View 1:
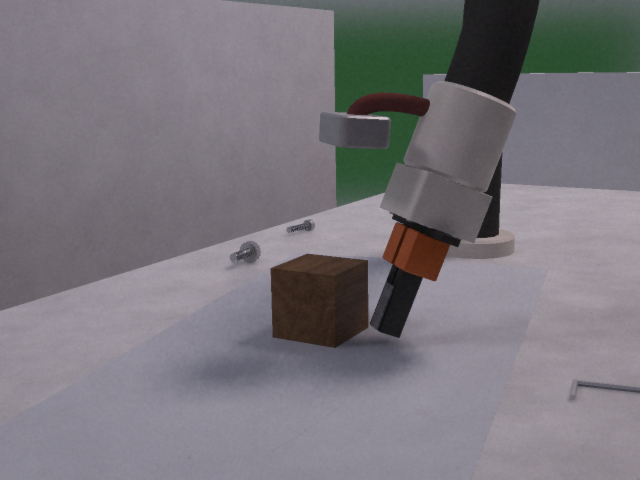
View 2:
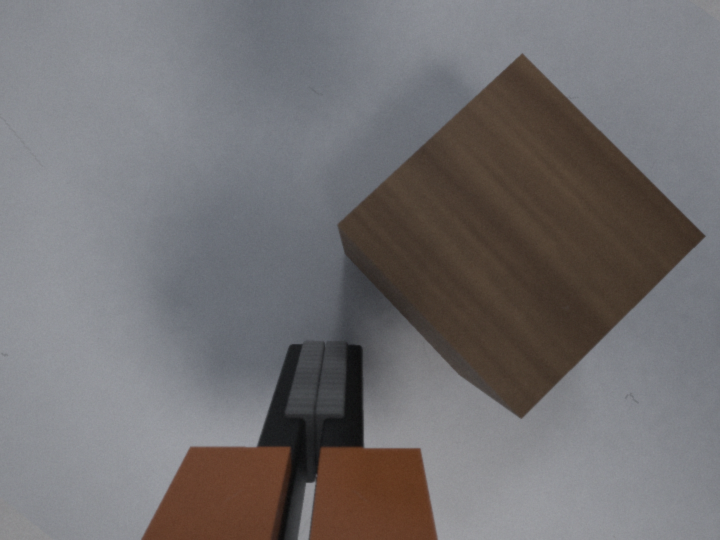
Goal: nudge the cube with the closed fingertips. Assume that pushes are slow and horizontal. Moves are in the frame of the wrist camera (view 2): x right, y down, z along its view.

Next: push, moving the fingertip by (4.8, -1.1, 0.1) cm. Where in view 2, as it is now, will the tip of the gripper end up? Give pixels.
(474, 335)

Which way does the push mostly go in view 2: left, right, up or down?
right

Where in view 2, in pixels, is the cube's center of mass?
(484, 247)

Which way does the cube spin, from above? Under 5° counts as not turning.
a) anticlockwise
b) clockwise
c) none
a

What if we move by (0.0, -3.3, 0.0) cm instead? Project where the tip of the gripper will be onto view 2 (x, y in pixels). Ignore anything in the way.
(325, 268)

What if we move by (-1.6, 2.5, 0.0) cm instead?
(277, 448)
